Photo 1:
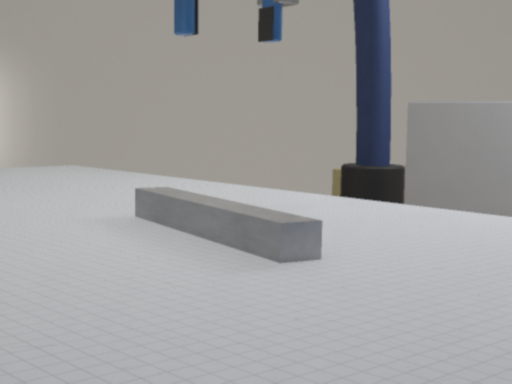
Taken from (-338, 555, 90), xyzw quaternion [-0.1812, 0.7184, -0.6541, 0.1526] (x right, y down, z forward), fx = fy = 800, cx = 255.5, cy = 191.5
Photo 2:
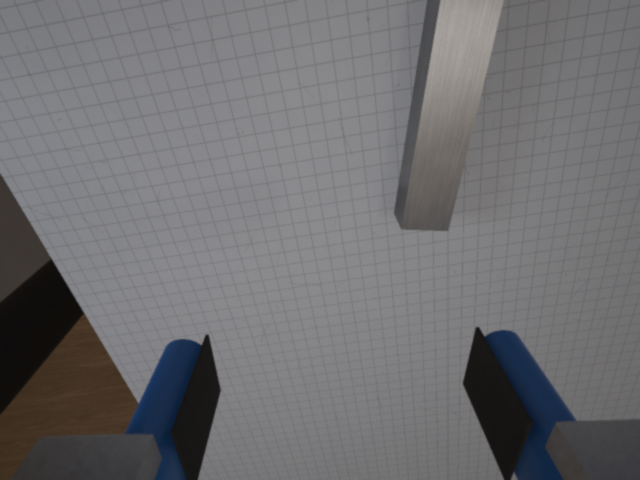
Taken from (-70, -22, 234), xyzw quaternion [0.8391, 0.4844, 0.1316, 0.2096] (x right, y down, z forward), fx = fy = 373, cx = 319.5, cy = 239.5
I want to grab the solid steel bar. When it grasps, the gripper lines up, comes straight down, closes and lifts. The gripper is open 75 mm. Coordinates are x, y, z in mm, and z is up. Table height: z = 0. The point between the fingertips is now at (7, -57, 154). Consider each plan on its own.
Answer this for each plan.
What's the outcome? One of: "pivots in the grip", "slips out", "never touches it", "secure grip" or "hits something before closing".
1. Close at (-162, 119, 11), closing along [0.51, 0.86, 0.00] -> never touches it
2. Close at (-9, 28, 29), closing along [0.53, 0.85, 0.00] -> never touches it
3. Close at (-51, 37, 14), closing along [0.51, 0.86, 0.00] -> secure grip
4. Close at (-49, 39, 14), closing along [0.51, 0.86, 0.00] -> secure grip
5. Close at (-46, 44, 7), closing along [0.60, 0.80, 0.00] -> secure grip
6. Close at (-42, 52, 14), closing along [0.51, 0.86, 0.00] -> secure grip
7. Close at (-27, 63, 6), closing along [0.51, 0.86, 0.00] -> secure grip
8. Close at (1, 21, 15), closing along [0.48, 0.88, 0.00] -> pivots in the grip
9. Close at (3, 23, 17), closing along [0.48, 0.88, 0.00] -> pivots in the grip
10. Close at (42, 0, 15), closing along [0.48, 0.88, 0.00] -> pivots in the grip
